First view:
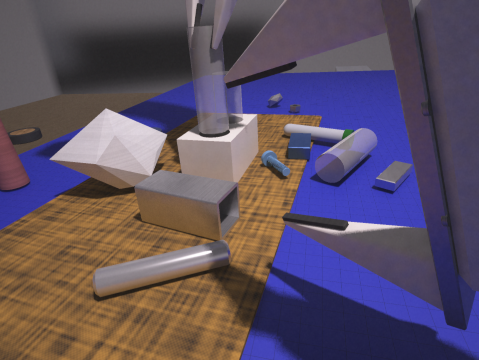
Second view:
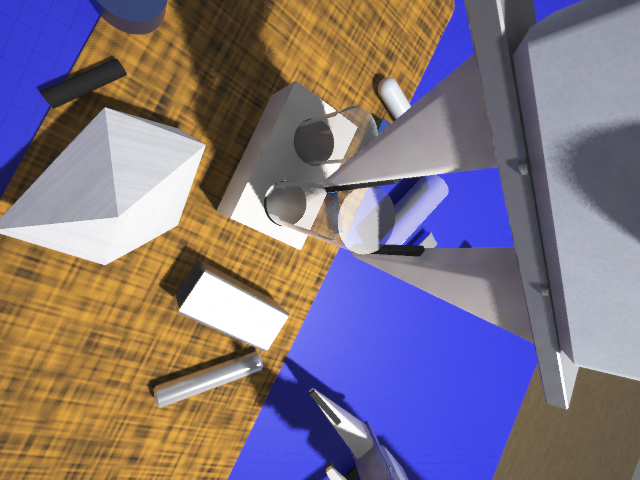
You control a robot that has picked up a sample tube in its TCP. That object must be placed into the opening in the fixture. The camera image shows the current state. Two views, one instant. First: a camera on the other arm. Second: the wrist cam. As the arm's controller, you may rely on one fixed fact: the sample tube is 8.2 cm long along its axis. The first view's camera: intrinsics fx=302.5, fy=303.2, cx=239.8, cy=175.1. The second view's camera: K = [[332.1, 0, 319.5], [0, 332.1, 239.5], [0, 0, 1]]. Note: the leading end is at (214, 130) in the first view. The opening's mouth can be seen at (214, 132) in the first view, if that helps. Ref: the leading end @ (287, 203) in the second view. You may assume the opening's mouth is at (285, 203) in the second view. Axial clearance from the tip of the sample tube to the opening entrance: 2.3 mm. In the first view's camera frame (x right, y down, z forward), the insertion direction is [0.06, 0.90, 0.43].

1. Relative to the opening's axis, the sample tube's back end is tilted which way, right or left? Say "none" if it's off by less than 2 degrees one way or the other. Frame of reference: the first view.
none
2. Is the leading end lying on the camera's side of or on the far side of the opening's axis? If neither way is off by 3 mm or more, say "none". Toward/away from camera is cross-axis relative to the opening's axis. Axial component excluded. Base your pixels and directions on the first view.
none
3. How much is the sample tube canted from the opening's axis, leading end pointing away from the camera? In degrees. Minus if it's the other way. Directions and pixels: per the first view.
0
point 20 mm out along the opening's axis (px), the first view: (212, 110)
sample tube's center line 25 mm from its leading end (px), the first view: (211, 101)
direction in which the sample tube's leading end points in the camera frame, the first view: [0.06, 0.90, 0.43]
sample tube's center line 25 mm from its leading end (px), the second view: (304, 207)
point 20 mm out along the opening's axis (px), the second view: (299, 206)
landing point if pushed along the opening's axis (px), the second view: (285, 203)
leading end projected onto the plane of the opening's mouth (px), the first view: (214, 132)
